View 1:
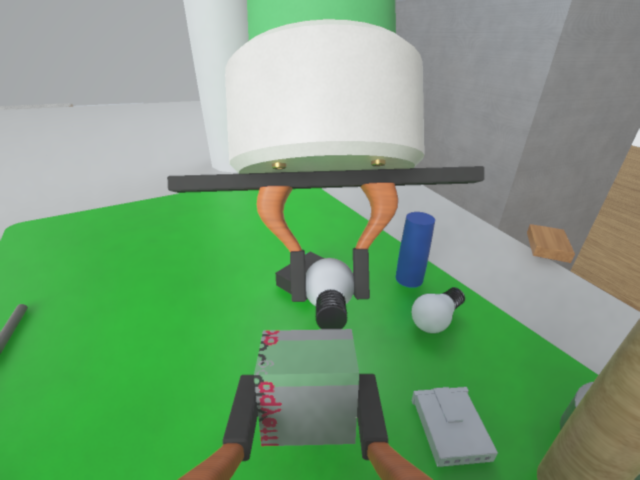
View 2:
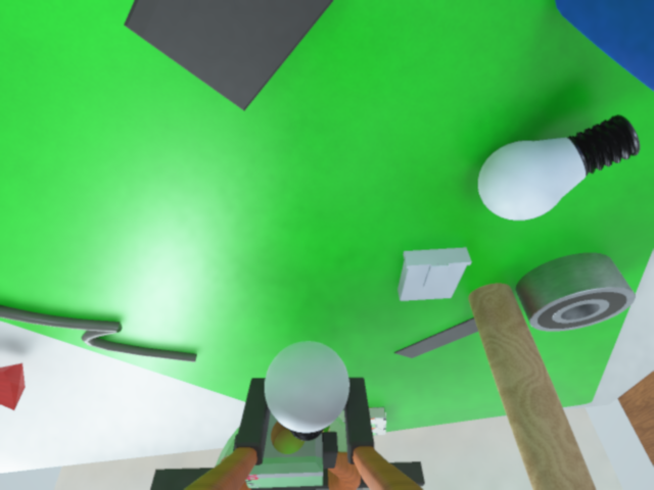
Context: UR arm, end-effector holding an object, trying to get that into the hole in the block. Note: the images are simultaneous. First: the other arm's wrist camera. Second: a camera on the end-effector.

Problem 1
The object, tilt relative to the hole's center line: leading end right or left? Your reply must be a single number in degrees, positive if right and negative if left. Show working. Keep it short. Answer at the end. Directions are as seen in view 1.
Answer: Leading end at (331, 319)
30 mm back along its center line: (329, 279)
If it were straight, that would be at (327, 278)
The difference has a component of 1.3 px right
At about 2.26 px/mm, that's 1.3 / 2.26 = 0.6 mm
Its back end leans asin(0.6 / 30) = 1° that way, so its leading end points left
So: -1

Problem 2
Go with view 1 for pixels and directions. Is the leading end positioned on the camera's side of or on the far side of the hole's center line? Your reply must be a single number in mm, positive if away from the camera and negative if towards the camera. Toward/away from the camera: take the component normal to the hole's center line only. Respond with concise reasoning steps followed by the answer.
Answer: View 1: leading end at (331, 319), hole at (313, 353)
View 2: leading end at (307, 421), hole at (288, 434)
Let g be the gap along the axis, d the offset away from view 1's camera, and s the offset to the right in view 1
s ≈ 6.8 mm
In view 1 it looks 11.5 mm out along the axis: 0.66 g - 0.75 d + 0.03 s = 11.5
In view 2 it looks 2.2 mm out along the axis: 0.31 g + 0.92 d - 0.24 s = 2.2
Solving: g = 15.8 mm, d = -1.2 mm
So: -1.2
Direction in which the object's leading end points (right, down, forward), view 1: [0.00, 0.38, -0.92]
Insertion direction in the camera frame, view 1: [0.02, 0.39, -0.92]
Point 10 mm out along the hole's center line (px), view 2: (286, 423)
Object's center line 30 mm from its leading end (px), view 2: (307, 377)
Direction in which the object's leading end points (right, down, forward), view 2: [-0.04, 0.73, 0.69]
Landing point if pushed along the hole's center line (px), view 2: (308, 438)
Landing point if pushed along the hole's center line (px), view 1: (334, 349)
